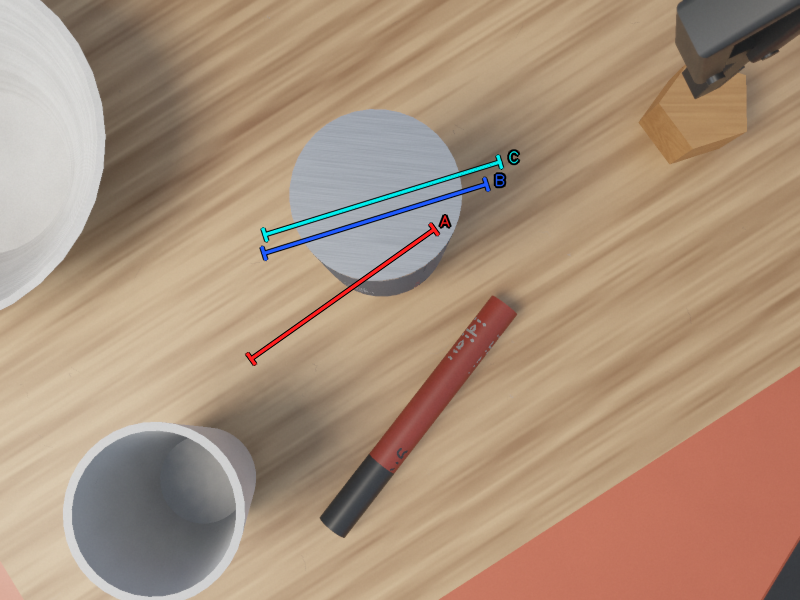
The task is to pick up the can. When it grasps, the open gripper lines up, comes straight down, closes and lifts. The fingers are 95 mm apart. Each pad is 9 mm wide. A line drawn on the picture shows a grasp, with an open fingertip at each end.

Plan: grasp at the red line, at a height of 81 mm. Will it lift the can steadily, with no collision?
No
